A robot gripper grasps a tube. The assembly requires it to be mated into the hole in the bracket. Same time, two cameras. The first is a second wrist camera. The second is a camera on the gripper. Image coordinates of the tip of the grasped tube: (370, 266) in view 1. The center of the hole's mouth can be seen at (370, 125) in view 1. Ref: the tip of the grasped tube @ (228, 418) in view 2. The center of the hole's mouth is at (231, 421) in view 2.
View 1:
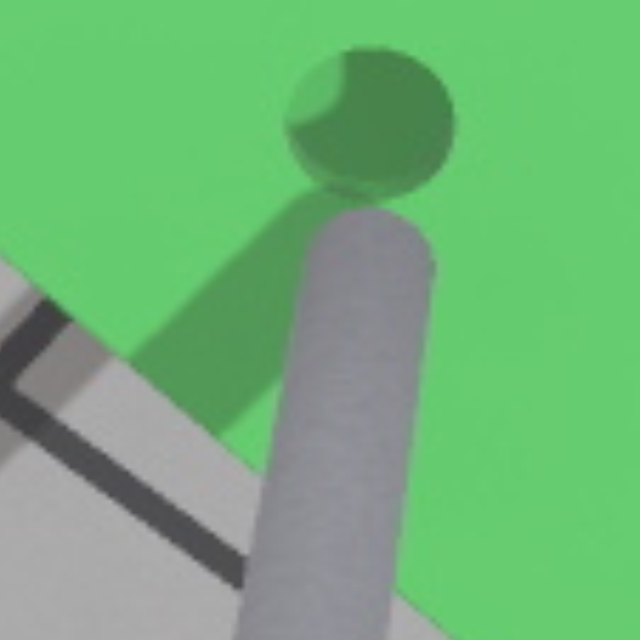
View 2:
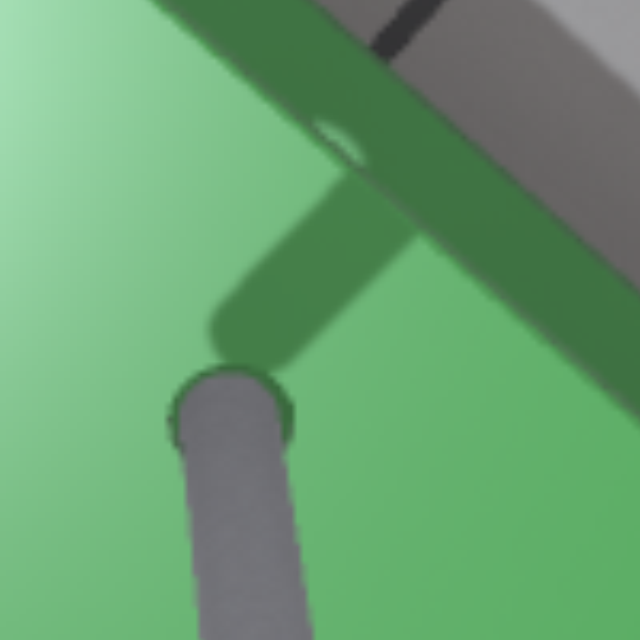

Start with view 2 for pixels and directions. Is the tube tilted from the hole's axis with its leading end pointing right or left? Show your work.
Leading end at (228, 418)
30 mm back along its center line: (253, 611)
If it were straight, that would be at (221, 613)
The difference has a component of 31.4 px right
At about 14.62 px/mm, that's 31.4 / 14.62 = 2.1 mm
Its rear end leans asin(2.1 / 30) = 4° that way, so its leading end points left
Answer: Left
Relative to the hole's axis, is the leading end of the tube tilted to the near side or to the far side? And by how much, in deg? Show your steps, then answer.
If it were straight, the tube would be seen about 26° from end-on
It's seen about 26° from end-on
Its rear end leans 26 - 26 = 0°
Answer: 0°
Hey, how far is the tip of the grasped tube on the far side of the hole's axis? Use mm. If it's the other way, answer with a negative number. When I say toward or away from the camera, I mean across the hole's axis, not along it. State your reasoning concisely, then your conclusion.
View 2: leading end at (228, 418), hole at (231, 421)
View 1: leading end at (370, 266), hole at (370, 125)
Let g be the gap along the axis, d the offset away from view 2's camera, and s the offset to the right in view 2
s ≈ -0.2 mm
In view 2 it looks -0.3 mm out along the axis: 0.45 g + 0.9 d = -0.3
In view 1 it looks 8.2 mm out along the axis: 0.42 g - 0.91 d - 0.06 s = 8.2
Solving: g = 9.0 mm, d = -4.8 mm
Answer: -4.8
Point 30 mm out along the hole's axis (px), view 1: (371, 357)
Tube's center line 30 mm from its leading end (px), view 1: (329, 521)
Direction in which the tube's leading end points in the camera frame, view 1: [0.08, -0.42, 0.90]
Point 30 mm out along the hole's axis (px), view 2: (225, 608)
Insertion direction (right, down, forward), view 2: [-0.04, -0.42, 0.91]
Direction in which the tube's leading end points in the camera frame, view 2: [-0.11, -0.41, 0.90]
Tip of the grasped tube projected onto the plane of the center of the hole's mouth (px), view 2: (230, 366)
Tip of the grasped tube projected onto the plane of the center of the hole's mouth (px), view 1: (369, 198)
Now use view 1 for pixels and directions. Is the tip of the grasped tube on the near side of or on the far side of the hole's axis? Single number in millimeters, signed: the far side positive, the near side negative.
4.9
